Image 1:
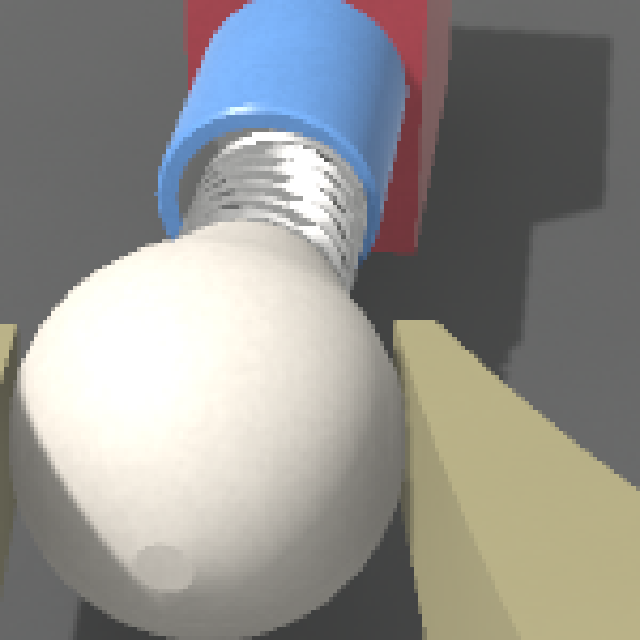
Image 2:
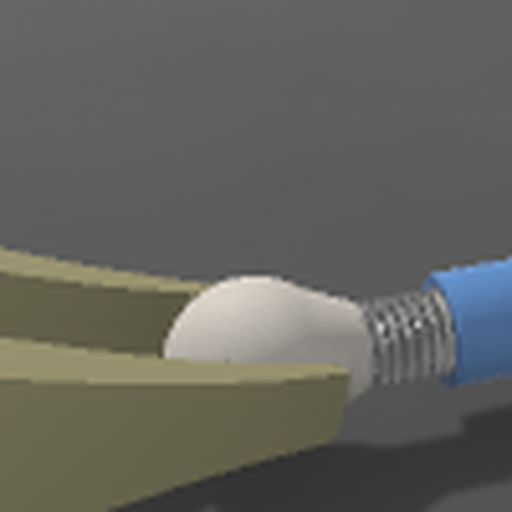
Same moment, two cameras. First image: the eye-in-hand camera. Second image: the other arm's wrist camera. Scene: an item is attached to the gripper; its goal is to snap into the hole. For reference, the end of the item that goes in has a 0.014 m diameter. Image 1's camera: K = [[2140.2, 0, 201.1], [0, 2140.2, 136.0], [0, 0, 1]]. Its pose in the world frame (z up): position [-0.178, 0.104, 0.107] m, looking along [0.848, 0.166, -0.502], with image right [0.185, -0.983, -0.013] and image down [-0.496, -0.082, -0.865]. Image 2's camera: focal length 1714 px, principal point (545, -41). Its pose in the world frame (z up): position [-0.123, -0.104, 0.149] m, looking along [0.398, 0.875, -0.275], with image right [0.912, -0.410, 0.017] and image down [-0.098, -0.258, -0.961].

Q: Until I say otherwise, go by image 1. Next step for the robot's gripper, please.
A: Shift the item 1.2 mm to the left and 1.1 mm away from the viewer. Then push it straight in.
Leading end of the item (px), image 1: (284, 202)
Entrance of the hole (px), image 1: (266, 206)
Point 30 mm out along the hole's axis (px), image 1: (196, 438)
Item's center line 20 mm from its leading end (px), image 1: (236, 347)
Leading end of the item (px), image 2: (440, 330)
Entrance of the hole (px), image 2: (439, 330)
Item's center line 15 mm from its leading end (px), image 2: (349, 347)
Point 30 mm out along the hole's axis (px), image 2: (255, 366)
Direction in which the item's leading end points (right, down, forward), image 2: [0.92, -0.09, 0.38]
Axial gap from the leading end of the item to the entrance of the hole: 0.3 mm
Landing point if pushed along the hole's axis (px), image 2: (442, 330)
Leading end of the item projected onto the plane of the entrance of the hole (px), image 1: (284, 200)
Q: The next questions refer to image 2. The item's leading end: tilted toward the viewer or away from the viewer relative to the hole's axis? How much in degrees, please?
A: 1° toward
